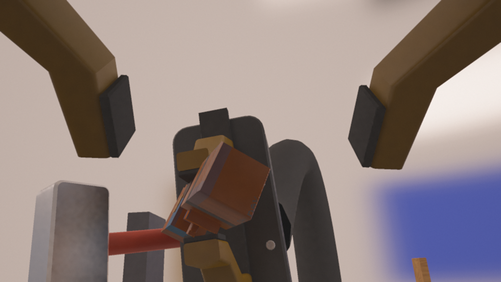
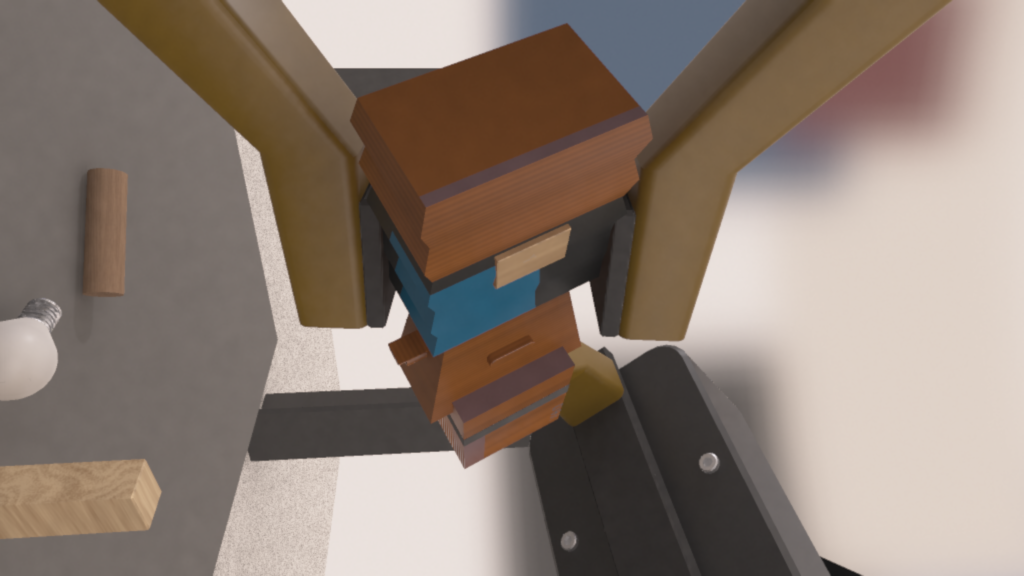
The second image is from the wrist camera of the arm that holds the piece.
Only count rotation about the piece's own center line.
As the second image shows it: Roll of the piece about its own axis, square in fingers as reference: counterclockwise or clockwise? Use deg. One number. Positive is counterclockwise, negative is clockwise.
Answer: 31
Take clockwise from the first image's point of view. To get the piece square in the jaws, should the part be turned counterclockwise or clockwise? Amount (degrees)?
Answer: counterclockwise, 31°
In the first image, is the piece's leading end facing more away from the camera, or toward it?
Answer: toward
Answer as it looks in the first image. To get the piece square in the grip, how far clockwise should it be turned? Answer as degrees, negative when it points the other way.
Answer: -31
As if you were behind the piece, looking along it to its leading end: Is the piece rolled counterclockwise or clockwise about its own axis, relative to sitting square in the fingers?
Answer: counterclockwise
